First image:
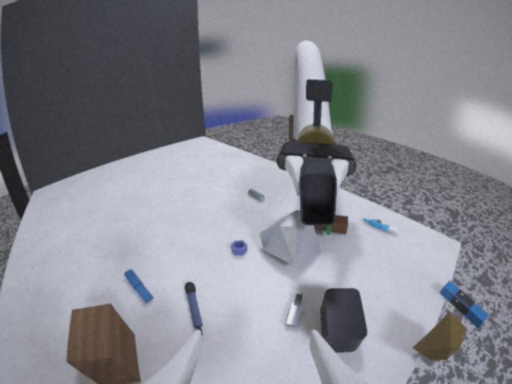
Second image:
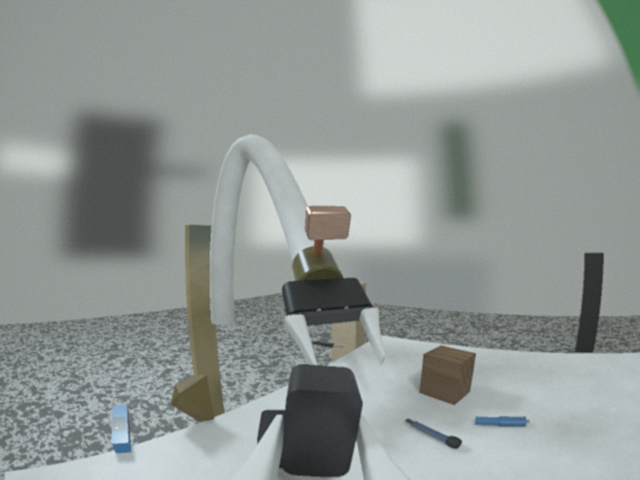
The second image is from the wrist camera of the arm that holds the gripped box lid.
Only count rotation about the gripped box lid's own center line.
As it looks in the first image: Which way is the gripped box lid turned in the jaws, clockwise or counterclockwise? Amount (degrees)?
Counterclockwise, 5°
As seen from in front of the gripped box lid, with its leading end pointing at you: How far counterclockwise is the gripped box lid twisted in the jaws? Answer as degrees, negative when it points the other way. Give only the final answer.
5
